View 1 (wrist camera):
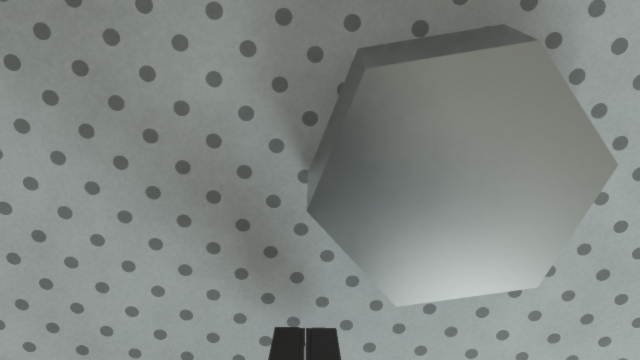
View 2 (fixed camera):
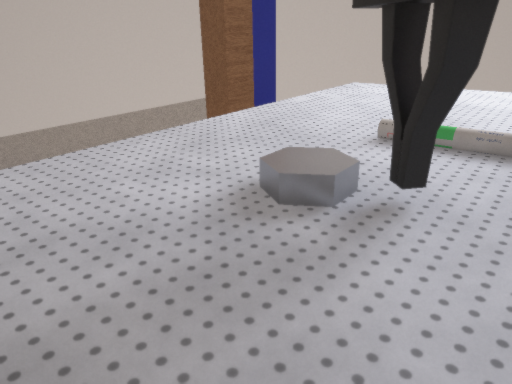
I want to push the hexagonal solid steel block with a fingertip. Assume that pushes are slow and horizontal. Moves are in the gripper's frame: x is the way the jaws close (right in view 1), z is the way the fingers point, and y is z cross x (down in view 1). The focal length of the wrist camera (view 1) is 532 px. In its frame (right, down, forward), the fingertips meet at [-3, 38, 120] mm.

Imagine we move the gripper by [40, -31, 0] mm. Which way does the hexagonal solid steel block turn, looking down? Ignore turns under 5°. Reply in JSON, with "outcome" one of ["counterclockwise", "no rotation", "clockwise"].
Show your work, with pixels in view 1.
The push goes from [305, 350] to [504, 236].
In view 1, it goes mostly right.
The center of mass is at [448, 169].
The push's line passes below the center of mass.
Pushing right, below the center of mass, turns it counterclockwise.
Answer: {"outcome": "counterclockwise"}

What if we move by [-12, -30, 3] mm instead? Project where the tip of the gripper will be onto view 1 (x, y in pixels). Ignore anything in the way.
[252, 225]
